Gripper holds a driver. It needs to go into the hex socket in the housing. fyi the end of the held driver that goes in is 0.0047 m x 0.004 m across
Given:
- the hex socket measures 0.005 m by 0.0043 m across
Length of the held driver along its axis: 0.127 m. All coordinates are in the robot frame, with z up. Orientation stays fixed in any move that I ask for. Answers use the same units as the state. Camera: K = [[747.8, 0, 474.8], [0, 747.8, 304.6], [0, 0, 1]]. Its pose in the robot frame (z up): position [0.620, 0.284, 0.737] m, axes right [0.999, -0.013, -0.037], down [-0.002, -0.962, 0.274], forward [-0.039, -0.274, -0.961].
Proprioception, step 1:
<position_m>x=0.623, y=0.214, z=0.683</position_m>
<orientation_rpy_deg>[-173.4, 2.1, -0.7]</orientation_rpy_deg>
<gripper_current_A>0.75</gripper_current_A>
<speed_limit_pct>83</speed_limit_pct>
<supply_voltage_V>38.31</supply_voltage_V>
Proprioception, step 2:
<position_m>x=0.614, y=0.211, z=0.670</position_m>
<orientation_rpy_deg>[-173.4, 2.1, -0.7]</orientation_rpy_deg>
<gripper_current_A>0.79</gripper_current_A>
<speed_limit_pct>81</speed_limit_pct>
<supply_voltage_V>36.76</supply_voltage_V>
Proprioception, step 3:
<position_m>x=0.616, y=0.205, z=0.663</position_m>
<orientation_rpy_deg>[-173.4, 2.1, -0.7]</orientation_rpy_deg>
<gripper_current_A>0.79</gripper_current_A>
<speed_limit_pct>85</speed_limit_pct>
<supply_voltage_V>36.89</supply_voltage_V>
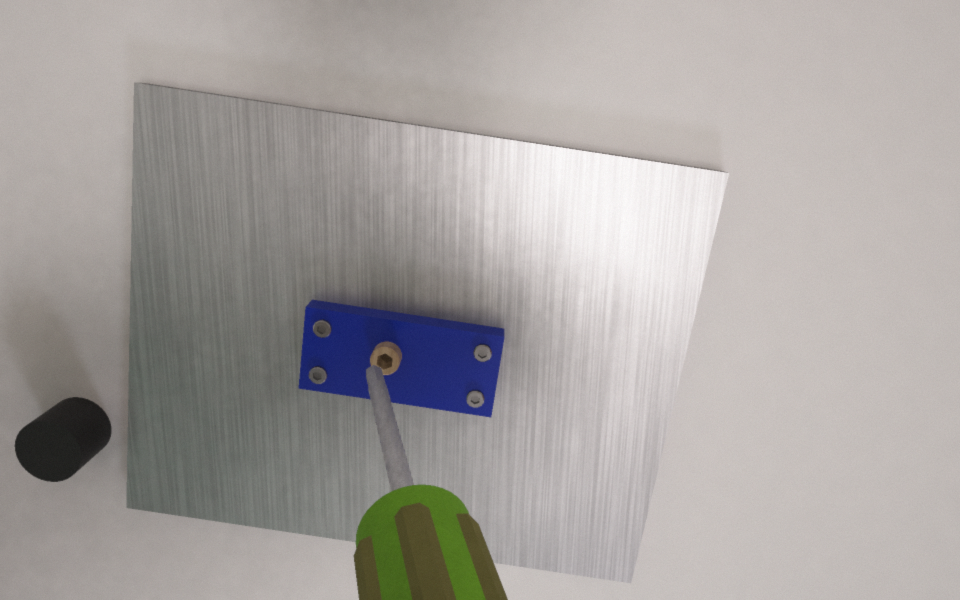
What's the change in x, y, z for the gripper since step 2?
x=0.002, y=-0.006, z=-0.007
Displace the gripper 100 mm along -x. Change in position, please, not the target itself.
x=-0.100, y=0.000, z=0.000
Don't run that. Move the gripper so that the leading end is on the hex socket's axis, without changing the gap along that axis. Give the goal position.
x=0.617, y=0.203, z=0.663
